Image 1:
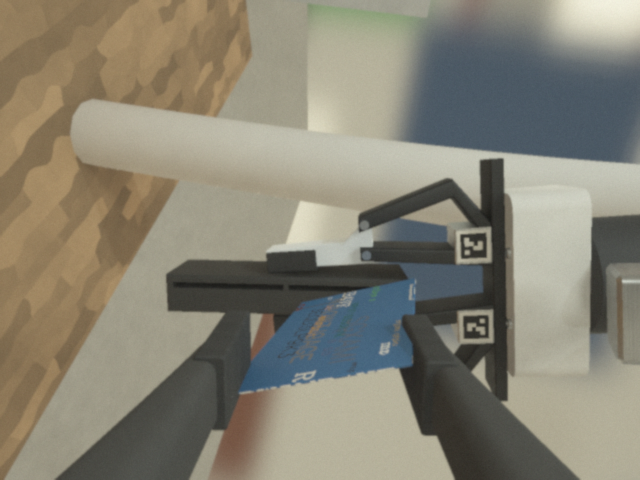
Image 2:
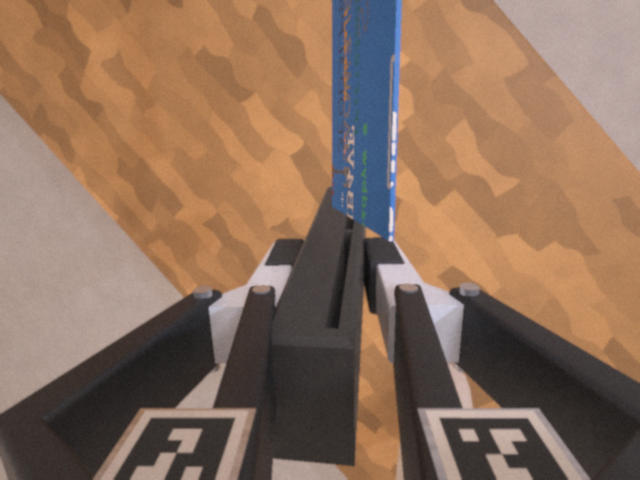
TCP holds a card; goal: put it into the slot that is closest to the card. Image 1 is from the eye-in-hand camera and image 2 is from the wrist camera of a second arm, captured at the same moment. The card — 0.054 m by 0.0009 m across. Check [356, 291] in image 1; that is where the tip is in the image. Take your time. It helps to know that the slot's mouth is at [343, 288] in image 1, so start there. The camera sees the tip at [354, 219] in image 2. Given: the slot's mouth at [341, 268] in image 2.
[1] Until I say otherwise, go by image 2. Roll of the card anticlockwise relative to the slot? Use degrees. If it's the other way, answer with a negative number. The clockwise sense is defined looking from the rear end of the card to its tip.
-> 17
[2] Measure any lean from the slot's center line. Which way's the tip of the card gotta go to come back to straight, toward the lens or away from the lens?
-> Away
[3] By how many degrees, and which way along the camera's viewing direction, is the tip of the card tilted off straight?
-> 11° toward the camera
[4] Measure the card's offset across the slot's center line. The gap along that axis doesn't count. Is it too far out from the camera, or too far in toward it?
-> Too far in toward the camera, 5.7 mm.
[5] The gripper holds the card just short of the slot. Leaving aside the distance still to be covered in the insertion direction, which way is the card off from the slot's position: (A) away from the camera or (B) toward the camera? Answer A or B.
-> B
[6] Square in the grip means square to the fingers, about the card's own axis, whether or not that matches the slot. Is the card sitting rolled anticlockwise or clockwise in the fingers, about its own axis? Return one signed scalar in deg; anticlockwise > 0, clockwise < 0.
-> 17
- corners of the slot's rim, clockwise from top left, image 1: [288, 284], [400, 287], [400, 293], [288, 290]
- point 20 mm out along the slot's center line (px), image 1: [344, 301]
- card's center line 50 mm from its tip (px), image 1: [336, 331]
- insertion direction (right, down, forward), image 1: [0.03, -0.18, 0.98]
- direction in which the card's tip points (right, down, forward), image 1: [0.22, -0.16, 0.96]
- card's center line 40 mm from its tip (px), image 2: [356, 46]
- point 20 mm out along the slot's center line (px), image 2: [340, 200]
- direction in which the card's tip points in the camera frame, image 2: [0.01, 0.98, 0.20]
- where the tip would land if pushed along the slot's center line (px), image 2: [354, 278]
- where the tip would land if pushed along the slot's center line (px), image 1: [355, 281]
